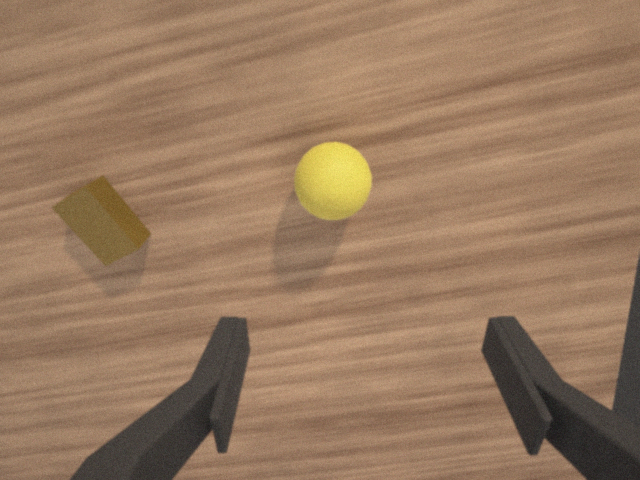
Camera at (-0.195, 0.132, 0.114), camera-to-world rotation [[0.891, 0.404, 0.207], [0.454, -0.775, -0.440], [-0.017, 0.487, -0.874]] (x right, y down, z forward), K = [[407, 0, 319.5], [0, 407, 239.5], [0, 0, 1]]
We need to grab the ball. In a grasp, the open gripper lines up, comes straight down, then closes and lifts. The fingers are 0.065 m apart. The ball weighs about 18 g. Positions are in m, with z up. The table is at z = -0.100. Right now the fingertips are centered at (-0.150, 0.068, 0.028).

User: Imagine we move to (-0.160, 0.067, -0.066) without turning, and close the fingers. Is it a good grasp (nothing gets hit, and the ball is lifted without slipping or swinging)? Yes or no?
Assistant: No

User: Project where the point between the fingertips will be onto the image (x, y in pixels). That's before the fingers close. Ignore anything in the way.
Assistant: (330, 190)

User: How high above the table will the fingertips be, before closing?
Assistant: 0.034 m
